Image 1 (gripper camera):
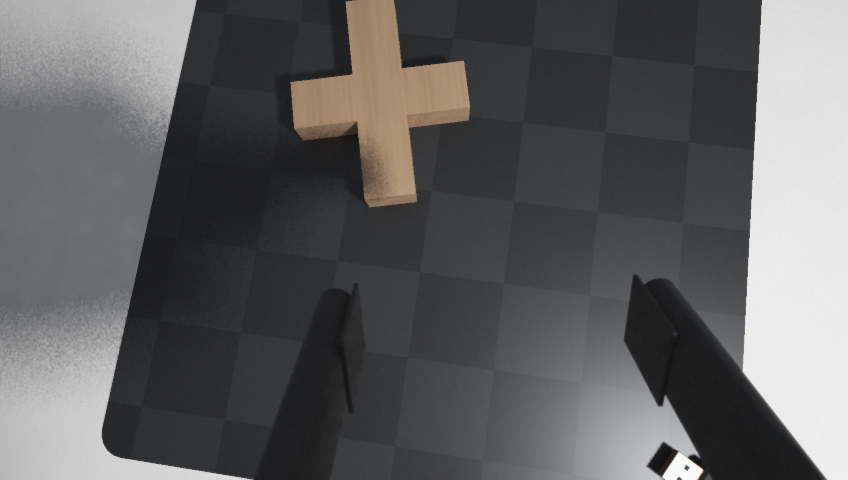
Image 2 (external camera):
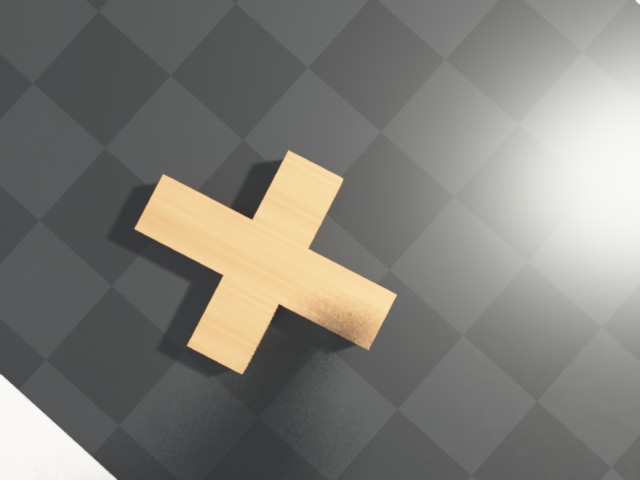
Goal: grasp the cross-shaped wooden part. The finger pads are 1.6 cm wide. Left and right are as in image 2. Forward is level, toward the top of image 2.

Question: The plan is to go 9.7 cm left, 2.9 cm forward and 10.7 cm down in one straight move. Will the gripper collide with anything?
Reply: Yes.
